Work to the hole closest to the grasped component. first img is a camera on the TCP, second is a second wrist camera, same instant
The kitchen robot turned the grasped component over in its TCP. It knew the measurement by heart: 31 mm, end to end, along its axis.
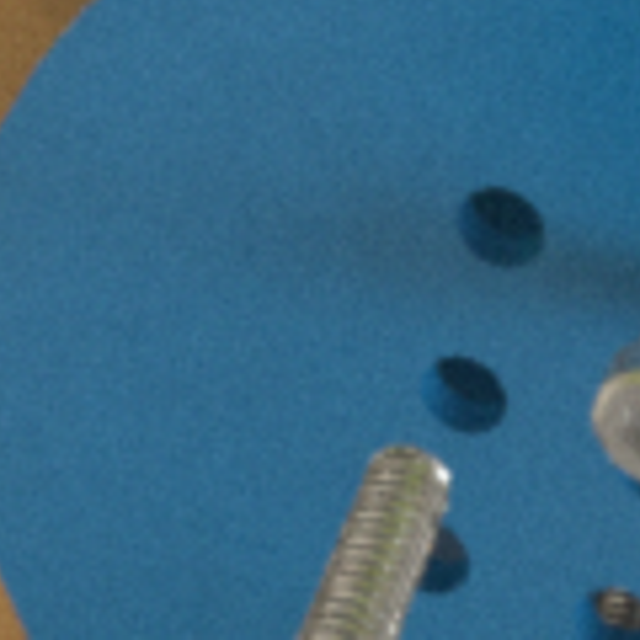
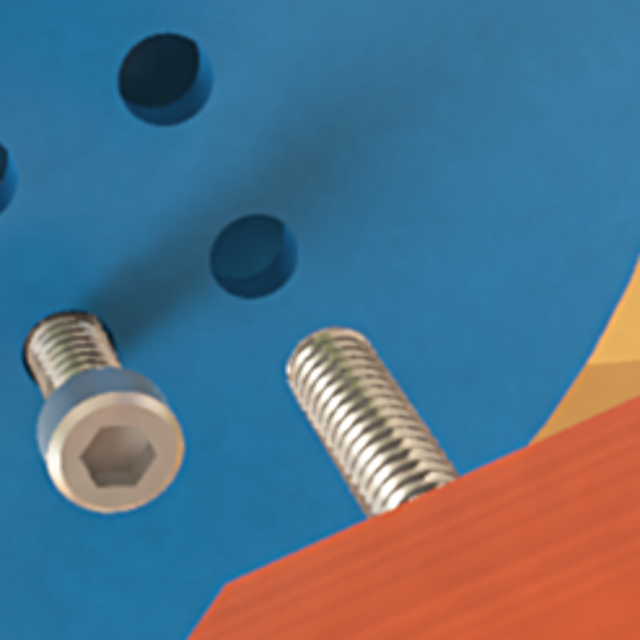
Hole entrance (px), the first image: (501, 227)
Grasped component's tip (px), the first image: (409, 479)
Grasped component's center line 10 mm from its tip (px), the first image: (354, 621)
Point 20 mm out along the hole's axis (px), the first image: (396, 470)
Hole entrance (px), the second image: (254, 257)
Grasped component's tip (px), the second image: (329, 365)
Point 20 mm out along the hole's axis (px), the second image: (376, 433)
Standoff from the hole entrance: 17 mm
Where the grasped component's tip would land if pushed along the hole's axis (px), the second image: (228, 219)
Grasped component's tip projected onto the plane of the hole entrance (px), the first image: (497, 270)

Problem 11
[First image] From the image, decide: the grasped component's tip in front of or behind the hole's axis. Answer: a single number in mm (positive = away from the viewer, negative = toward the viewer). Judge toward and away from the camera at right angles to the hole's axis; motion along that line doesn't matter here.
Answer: 2

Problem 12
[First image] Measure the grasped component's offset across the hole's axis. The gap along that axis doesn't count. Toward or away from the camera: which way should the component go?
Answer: Toward the camera

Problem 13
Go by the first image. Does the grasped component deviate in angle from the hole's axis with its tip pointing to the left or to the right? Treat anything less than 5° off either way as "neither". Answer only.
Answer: neither

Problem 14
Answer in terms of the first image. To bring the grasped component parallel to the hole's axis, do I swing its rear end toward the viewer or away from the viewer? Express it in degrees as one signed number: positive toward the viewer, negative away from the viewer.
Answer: -1

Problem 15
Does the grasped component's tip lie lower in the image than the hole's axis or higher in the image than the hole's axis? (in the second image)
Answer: Higher
